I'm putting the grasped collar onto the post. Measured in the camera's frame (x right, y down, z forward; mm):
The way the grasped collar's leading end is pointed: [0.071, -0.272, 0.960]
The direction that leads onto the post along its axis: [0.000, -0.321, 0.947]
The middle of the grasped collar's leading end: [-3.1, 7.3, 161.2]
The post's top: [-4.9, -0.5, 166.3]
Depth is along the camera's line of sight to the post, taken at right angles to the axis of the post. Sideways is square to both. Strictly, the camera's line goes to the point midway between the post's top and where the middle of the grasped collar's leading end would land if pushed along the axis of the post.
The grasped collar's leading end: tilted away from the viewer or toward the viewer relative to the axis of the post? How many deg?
Away, 2.6°
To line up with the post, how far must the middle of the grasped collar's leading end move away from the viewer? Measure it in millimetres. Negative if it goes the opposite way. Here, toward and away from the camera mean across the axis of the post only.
-5.6
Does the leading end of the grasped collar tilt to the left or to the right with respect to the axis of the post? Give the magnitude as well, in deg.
Right, 4.2°
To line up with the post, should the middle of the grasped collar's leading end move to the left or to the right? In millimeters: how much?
Left, 2.3 mm
